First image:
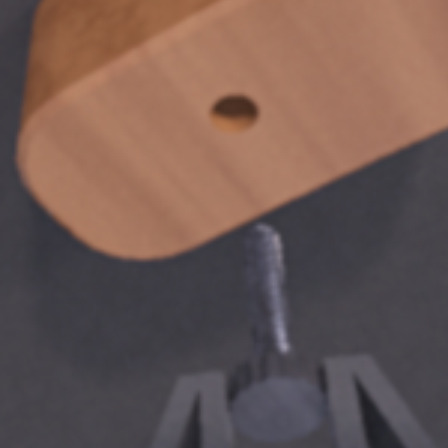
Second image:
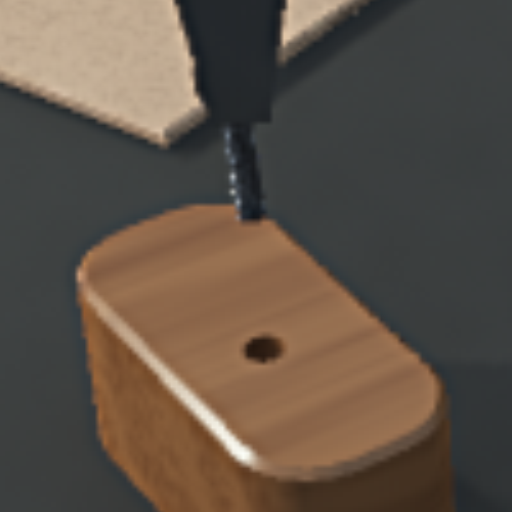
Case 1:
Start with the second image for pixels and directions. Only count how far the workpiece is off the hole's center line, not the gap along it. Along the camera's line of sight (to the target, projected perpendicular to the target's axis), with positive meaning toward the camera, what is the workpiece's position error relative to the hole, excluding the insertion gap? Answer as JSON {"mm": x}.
{"mm": -1}
